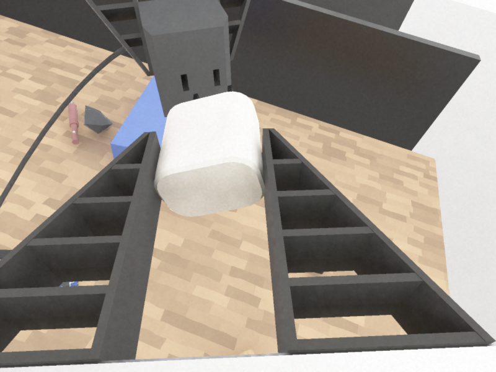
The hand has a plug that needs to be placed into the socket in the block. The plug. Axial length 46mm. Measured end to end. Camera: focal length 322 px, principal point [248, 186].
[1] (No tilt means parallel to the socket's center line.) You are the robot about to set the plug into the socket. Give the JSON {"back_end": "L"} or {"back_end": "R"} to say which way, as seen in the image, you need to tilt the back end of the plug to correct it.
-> {"back_end": "R"}

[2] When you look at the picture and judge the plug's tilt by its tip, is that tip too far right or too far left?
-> The tip is too far right.

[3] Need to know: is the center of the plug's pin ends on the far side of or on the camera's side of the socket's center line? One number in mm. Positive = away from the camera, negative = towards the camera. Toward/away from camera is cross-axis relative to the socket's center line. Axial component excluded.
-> -0.8

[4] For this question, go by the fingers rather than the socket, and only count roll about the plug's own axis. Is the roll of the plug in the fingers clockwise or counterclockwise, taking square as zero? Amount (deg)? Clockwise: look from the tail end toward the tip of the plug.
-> 14 degrees counterclockwise

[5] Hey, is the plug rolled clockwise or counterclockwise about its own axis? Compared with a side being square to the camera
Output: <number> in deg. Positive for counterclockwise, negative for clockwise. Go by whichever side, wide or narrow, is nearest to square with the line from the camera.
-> +21

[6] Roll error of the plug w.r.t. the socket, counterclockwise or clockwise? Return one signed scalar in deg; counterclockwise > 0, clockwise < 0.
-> +14

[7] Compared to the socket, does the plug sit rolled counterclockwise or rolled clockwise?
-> Counterclockwise

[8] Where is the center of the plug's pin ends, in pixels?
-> [215, 96]

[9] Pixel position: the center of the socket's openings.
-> [201, 80]

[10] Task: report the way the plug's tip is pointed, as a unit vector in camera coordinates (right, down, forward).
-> [-0.04, -0.75, 0.66]

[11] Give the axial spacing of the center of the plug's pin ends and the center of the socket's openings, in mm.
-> 14.7

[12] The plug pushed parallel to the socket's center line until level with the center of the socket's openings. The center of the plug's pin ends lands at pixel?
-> [206, 76]

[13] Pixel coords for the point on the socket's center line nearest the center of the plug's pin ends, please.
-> [208, 100]

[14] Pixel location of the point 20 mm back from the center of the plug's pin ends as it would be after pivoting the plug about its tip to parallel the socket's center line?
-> [229, 129]

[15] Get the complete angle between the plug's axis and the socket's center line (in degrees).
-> 14
